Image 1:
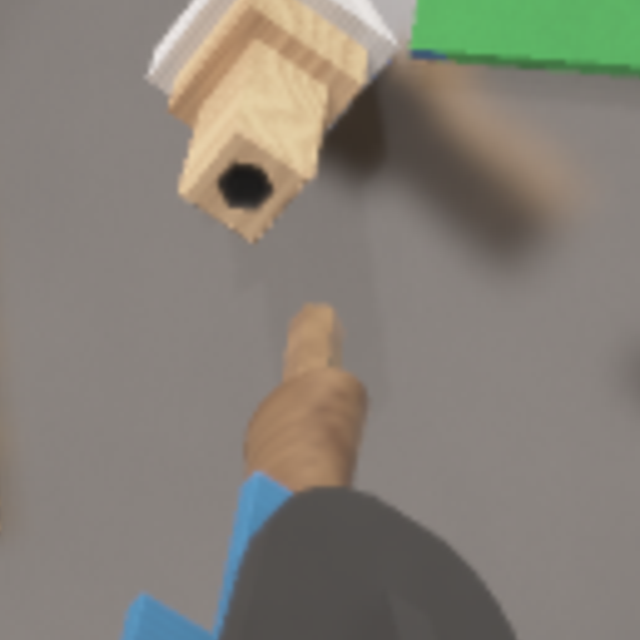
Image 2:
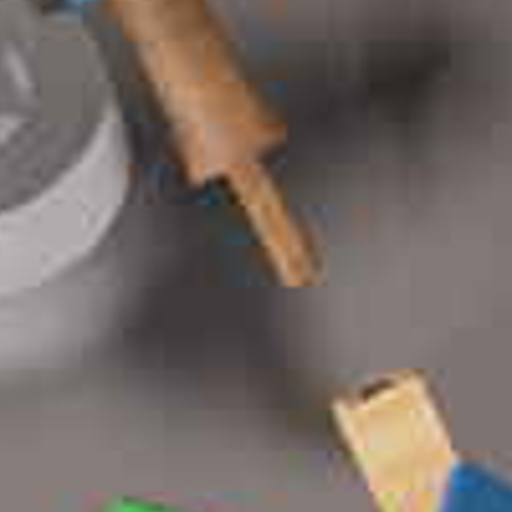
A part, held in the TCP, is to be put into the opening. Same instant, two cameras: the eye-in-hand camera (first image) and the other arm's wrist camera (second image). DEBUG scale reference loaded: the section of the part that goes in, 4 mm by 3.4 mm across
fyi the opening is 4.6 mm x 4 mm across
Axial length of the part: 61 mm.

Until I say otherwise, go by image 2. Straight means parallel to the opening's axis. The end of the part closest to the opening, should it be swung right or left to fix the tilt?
It should be swung left.

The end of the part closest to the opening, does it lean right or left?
It leans right.

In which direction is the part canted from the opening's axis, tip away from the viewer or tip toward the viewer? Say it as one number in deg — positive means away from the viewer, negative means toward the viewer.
0

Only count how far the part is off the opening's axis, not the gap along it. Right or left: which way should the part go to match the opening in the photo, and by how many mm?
Right, 1.4 mm

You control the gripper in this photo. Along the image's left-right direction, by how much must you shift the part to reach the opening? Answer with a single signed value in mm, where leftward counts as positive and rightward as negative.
-1.4 mm

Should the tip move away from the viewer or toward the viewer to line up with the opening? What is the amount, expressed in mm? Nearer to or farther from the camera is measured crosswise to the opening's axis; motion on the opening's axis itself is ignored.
7.8 mm toward
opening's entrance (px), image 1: [244, 186]
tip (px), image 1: [317, 324]
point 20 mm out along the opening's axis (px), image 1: [213, 330]
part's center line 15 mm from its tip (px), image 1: [304, 439]
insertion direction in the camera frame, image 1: [0.11, -0.60, 0.79]
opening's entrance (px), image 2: [373, 389]
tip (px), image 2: [304, 277]
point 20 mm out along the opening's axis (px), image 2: [287, 206]
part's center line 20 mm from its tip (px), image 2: [210, 99]
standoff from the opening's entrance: 11.7 mm
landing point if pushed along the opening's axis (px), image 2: [353, 380]
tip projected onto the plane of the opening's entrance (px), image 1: [329, 241]
